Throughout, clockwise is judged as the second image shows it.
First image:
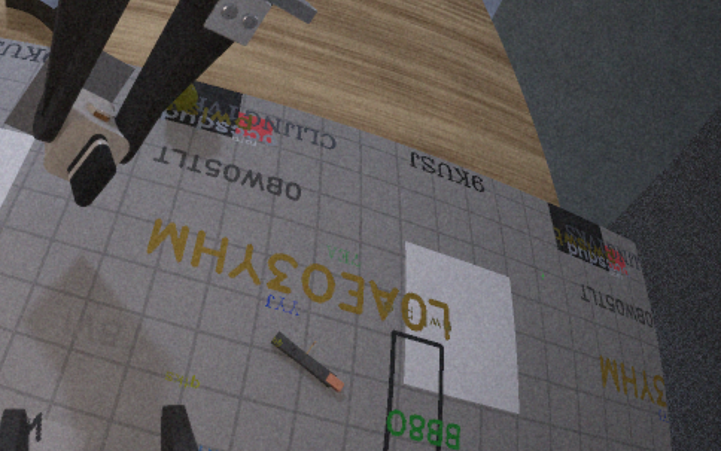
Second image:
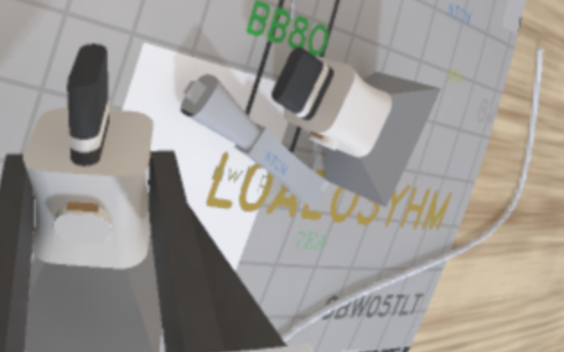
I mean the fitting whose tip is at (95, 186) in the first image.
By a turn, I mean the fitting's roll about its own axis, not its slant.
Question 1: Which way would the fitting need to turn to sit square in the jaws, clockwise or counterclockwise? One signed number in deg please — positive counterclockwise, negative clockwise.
9
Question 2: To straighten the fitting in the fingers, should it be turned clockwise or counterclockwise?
counterclockwise
